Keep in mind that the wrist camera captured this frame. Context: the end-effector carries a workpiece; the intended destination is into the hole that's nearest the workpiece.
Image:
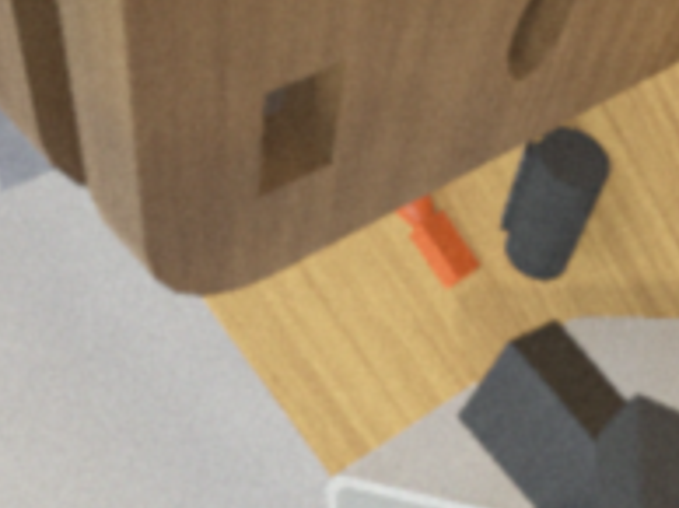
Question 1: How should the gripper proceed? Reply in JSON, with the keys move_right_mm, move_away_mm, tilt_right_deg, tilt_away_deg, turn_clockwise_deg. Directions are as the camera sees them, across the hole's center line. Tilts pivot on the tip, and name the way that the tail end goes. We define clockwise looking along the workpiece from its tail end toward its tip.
{"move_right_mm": 0.4, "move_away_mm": -2.9, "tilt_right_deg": 1, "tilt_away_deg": 1, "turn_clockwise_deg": -14}
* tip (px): (505,368)
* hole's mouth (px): (300,132)
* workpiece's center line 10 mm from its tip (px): (581,457)
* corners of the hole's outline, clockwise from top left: (263,94), (347,59), (331,164), (257,199)
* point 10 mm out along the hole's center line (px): (383,224)
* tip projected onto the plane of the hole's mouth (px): (309,149)
